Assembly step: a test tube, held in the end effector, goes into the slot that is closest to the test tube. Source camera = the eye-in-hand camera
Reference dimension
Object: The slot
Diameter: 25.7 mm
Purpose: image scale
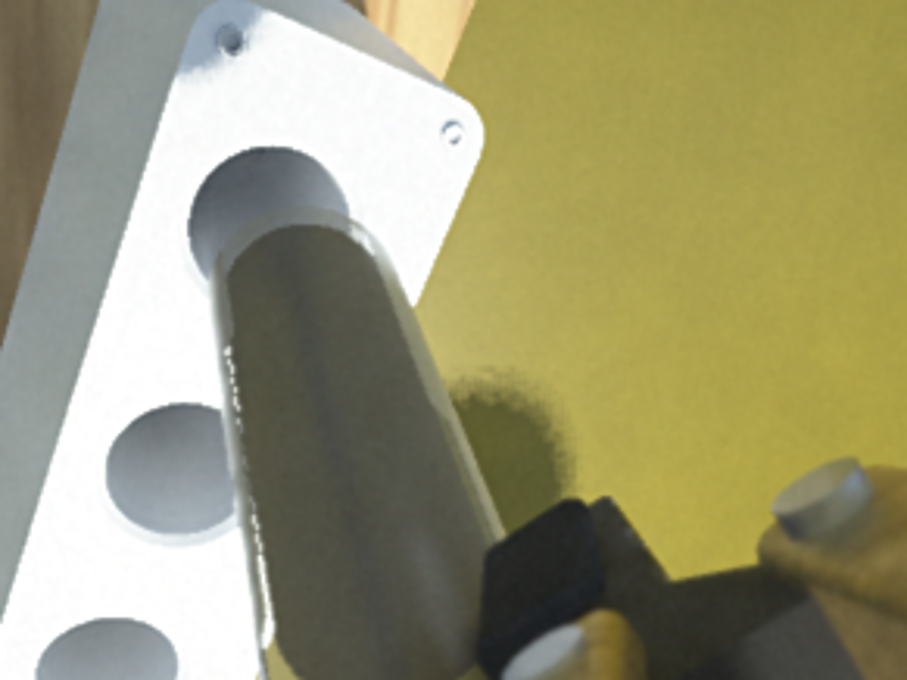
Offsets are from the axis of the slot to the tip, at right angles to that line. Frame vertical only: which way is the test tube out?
Toward the top
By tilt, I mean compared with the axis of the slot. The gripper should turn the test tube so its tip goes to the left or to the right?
So the tip goes to the left.
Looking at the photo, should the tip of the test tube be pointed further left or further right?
It should be pointed further left.
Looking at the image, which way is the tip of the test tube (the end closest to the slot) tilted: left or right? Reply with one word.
right
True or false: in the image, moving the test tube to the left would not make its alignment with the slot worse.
False
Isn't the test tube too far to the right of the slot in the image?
No
